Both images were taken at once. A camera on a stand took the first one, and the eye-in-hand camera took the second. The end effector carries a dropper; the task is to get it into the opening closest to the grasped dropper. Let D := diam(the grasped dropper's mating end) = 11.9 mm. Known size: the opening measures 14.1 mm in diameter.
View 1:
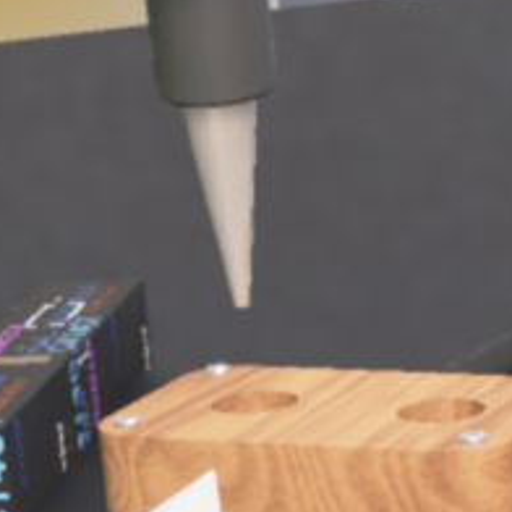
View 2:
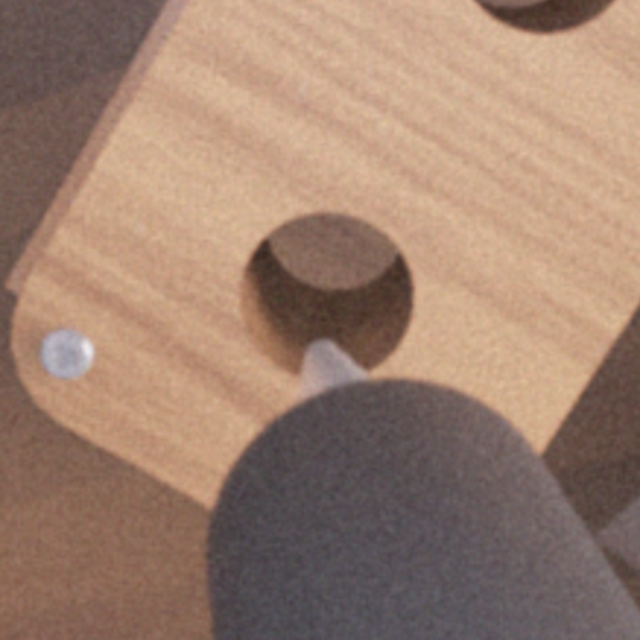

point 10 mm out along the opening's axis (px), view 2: (323, 327)
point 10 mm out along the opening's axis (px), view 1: (249, 341)
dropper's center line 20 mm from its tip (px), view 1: (228, 184)
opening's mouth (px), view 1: (254, 402)
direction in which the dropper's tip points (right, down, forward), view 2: [-0.12, -0.25, 0.96]
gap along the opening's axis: 16.0 mm
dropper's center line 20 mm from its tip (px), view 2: (352, 449)
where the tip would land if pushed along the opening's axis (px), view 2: (327, 305)
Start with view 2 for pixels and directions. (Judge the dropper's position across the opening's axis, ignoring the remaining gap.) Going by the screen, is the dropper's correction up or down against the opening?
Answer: The correction is up on the screen.
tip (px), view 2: (321, 356)
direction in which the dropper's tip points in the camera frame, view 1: [0.07, 0.91, 0.42]
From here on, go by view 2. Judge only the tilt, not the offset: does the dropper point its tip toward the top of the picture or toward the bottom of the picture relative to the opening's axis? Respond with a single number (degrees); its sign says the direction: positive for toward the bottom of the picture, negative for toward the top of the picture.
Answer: -2
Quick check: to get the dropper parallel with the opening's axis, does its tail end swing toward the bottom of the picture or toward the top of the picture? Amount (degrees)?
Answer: 2° up
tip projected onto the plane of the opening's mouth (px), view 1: (250, 402)
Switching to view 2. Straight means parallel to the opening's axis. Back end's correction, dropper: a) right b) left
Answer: b
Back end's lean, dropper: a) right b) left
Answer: a
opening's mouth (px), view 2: (327, 297)
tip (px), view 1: (242, 305)
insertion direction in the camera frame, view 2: [0.00, -0.22, 0.98]
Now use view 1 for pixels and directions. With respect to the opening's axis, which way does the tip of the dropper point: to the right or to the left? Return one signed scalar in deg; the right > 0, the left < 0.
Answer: 1
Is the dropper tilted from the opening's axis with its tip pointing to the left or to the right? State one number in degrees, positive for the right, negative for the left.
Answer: 1
